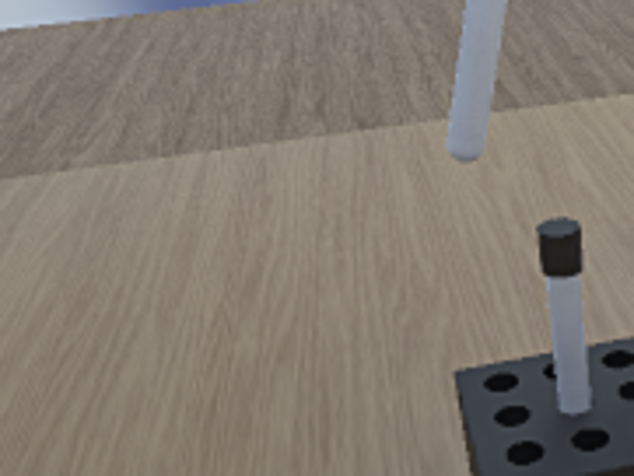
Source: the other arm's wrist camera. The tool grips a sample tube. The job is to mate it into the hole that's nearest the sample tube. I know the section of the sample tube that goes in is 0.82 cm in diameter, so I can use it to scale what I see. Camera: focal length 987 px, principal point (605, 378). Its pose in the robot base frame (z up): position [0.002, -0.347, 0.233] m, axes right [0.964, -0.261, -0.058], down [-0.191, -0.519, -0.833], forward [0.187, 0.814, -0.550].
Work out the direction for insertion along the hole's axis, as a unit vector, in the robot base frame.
[0.00, 0.00, -1.00]

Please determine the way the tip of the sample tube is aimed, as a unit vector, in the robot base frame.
[-0.30, -0.17, -0.94]

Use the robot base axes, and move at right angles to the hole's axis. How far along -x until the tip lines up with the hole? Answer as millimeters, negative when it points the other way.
-3

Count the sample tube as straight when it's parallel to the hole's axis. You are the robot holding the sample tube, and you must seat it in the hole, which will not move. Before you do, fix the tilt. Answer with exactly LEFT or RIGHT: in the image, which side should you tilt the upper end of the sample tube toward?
LEFT

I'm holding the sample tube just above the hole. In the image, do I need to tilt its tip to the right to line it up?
Yes

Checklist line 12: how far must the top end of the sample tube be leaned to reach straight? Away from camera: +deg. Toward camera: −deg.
-12°

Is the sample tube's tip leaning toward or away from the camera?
It's leaning toward the camera.
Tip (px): (463, 162)
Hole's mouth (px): (512, 415)
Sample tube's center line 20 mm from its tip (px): (476, 67)
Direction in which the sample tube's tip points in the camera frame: [-0.19, 0.93, 0.32]
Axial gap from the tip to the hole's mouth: 69 mm
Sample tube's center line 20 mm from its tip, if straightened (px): (449, 70)
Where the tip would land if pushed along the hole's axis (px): (500, 418)
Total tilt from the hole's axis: 20 degrees
